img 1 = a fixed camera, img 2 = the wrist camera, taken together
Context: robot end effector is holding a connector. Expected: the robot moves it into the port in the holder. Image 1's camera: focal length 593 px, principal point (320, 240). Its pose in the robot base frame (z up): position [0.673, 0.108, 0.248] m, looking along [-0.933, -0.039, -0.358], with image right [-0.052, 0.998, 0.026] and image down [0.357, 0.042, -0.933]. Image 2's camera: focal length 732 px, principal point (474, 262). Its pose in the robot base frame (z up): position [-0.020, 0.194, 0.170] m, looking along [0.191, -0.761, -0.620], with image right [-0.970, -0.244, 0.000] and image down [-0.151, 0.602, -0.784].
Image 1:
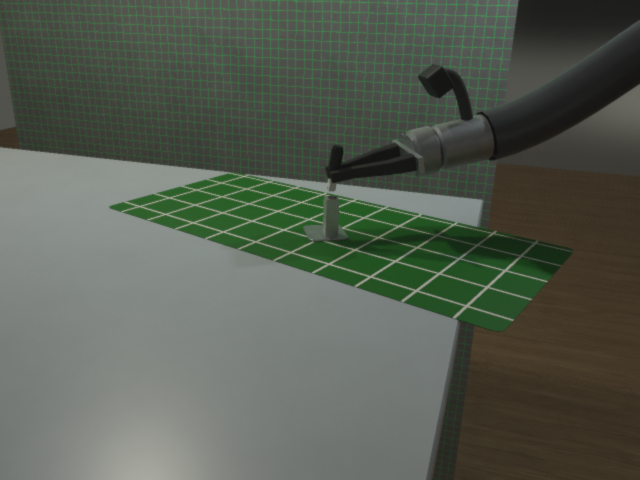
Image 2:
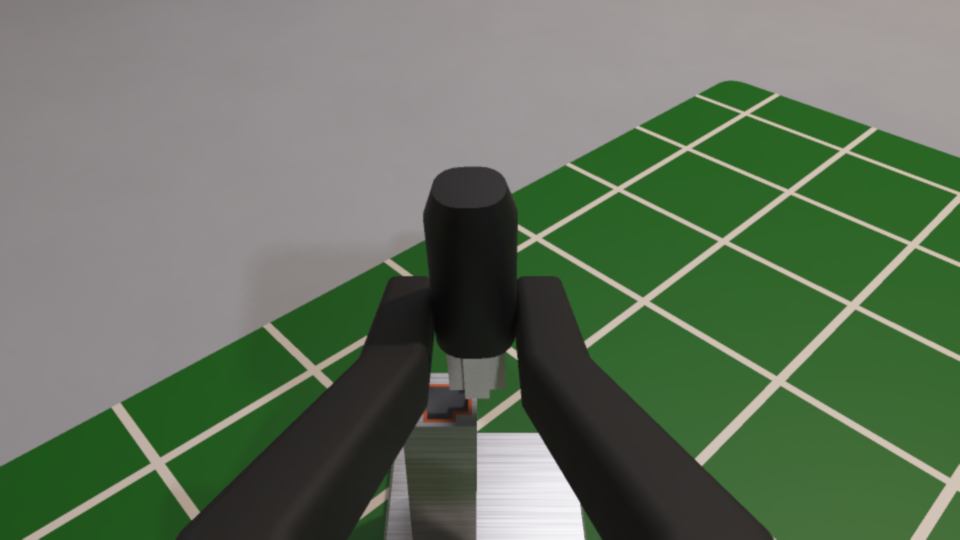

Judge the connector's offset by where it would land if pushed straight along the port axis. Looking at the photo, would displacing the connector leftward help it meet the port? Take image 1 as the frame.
No
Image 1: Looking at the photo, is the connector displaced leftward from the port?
Yes
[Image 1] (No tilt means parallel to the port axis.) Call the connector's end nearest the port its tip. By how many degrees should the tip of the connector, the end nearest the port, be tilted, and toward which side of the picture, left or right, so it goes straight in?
8.1° to the right
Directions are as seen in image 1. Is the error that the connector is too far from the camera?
Yes
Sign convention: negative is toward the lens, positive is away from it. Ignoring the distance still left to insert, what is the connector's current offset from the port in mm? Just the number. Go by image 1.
7.8
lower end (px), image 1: (330, 190)
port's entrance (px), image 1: (331, 197)
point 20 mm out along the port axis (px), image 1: (332, 180)
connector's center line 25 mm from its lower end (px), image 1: (334, 169)
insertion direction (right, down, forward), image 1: [-0.03, 0.93, 0.36]
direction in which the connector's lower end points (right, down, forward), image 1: [-0.17, 0.92, 0.35]
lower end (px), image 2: (477, 377)
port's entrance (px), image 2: (440, 398)
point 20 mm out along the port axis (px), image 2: (437, 332)
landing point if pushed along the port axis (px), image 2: (477, 398)
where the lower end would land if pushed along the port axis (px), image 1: (330, 195)
